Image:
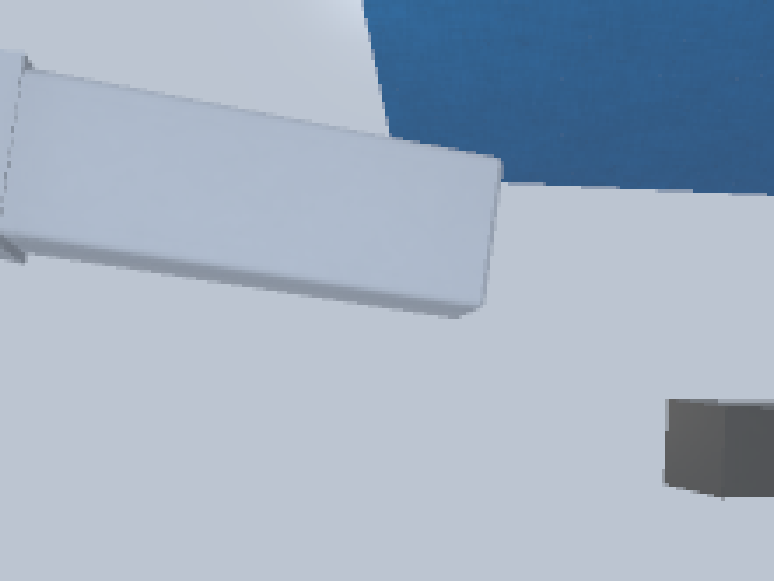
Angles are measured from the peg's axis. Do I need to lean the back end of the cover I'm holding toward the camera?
Yes.

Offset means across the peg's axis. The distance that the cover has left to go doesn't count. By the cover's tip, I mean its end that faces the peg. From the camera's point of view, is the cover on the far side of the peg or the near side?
The far side

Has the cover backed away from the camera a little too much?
Yes

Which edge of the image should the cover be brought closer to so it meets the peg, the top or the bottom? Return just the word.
bottom

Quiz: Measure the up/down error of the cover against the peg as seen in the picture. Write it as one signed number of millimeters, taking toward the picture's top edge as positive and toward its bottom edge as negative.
+10.3 mm

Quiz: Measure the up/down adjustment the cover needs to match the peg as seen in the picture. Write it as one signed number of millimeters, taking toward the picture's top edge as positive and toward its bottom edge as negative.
-10.3 mm

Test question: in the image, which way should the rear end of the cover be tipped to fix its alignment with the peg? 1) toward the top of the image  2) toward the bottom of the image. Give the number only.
2

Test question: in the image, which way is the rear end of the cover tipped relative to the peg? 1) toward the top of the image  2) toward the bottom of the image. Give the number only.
1

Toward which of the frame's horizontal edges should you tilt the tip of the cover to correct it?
Toward the top edge
